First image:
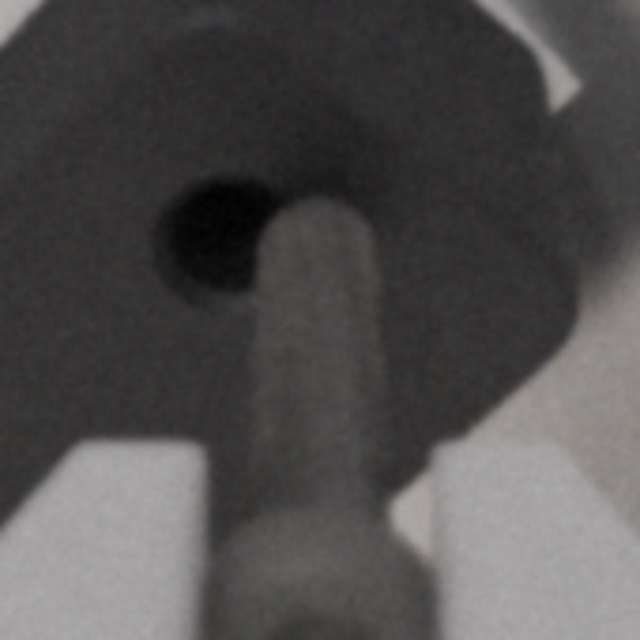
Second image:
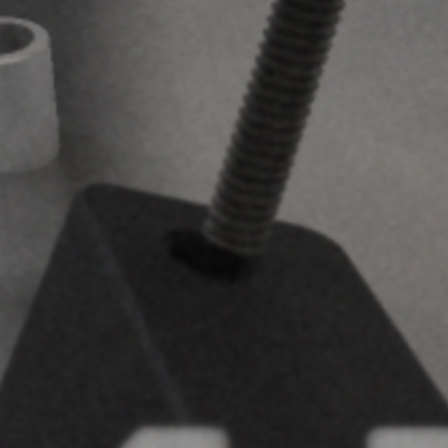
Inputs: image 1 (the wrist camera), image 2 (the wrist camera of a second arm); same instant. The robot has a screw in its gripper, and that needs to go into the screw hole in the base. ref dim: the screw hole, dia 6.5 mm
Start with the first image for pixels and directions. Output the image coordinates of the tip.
[318, 250]
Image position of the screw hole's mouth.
[232, 246]
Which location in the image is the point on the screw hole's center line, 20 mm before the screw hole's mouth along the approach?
[213, 472]
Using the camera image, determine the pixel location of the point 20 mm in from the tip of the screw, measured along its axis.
[318, 431]
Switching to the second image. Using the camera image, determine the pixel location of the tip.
[233, 240]
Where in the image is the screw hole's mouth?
[208, 255]
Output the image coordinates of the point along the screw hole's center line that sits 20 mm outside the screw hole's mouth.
[301, 46]
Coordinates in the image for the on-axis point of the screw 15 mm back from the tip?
[284, 79]
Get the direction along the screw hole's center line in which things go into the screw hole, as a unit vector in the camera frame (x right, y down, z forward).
[-0.39, 0.81, 0.44]
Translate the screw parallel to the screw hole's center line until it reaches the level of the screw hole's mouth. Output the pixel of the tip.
[231, 244]
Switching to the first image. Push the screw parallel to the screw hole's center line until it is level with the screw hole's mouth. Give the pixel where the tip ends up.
[318, 246]
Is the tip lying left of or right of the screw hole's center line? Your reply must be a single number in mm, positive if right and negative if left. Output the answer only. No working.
4.3
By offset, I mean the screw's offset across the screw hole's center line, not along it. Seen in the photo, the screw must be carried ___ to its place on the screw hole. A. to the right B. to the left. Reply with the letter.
B
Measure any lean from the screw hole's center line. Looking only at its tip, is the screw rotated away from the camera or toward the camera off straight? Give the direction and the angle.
Away from the camera, 7°
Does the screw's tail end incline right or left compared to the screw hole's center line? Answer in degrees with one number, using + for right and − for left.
0
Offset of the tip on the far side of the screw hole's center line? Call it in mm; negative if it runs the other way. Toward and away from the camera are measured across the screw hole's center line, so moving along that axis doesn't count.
-0.2
